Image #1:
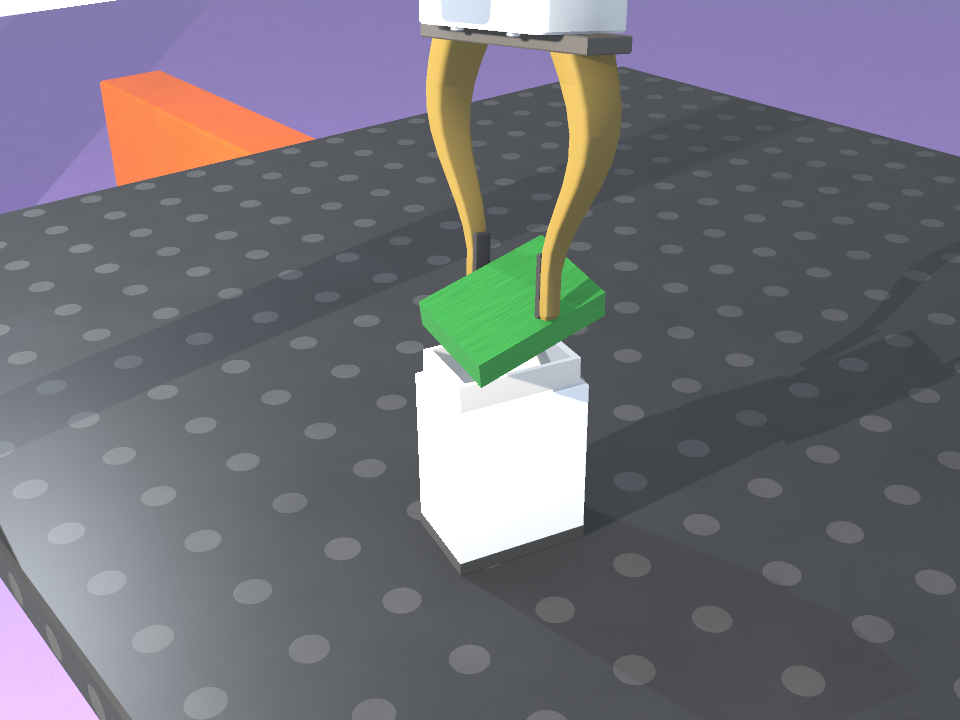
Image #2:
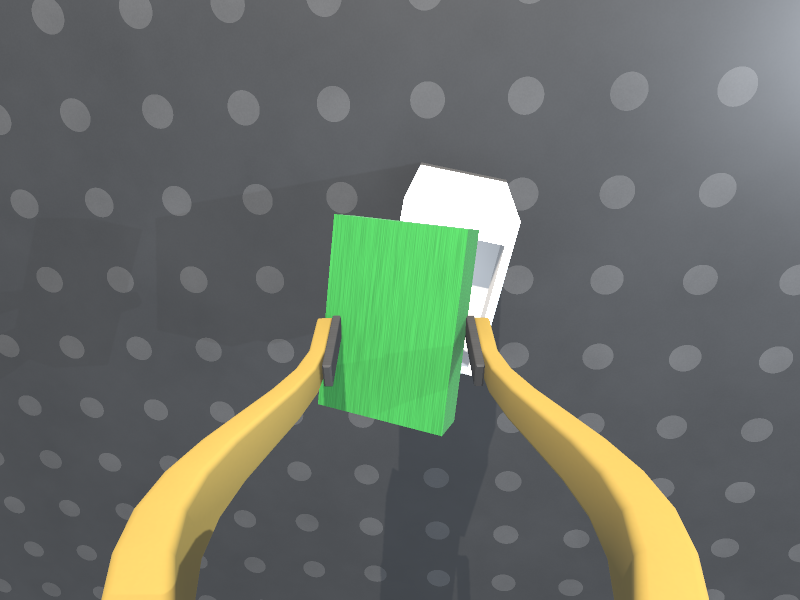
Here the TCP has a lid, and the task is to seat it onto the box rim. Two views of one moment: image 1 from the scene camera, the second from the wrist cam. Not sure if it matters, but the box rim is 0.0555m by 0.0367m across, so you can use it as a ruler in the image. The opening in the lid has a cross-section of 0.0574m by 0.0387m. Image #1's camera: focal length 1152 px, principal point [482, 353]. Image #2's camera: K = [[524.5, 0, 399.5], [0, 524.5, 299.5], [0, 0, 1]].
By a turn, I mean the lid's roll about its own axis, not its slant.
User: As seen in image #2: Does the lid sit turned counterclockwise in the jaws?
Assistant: No
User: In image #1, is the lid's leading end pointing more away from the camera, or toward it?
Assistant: Away
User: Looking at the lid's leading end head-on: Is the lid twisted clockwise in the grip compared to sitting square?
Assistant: No
